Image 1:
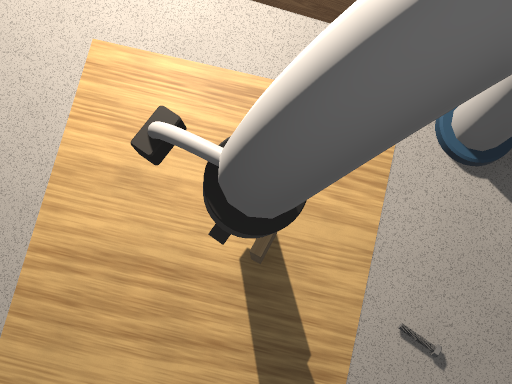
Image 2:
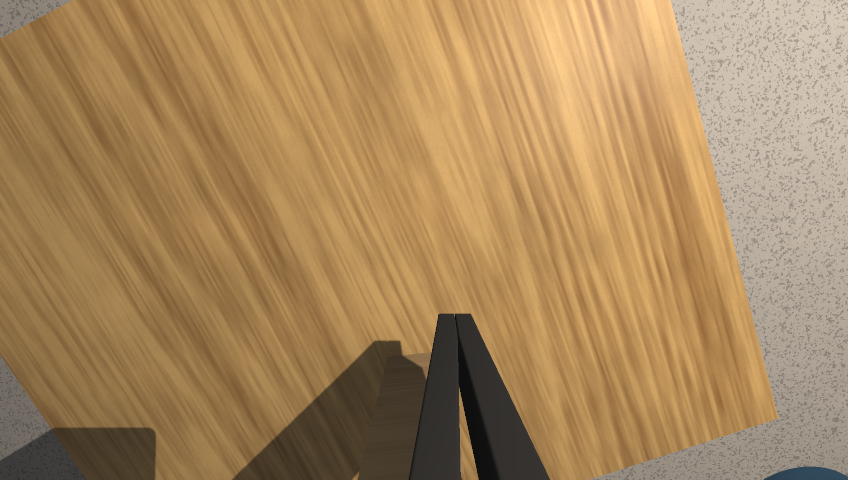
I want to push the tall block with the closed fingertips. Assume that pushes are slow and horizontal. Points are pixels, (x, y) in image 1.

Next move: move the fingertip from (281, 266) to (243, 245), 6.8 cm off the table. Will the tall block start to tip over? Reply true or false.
true
